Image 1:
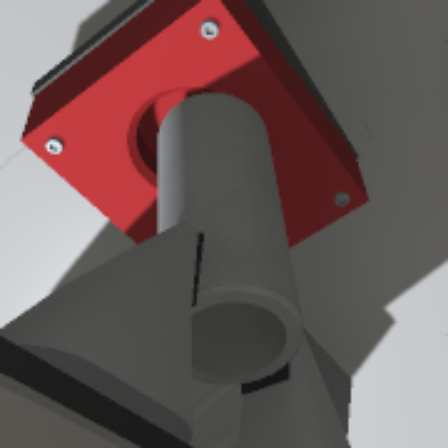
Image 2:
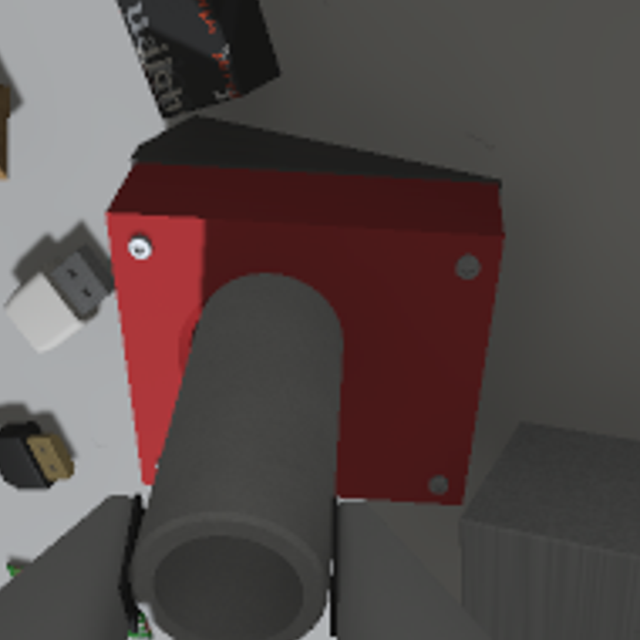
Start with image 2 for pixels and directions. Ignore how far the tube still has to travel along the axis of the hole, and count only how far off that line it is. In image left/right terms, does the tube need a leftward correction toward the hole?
Yes
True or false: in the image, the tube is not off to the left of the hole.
True
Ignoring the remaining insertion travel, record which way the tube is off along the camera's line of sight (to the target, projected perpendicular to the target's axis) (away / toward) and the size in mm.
Toward, 5.4 mm
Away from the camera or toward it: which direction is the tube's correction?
Away from the camera.
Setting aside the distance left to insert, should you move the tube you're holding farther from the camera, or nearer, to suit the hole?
Farther
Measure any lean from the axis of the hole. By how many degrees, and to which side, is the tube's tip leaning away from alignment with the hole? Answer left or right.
1.9 degrees, left
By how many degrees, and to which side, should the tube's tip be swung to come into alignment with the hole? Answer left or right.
1.9 degrees, right
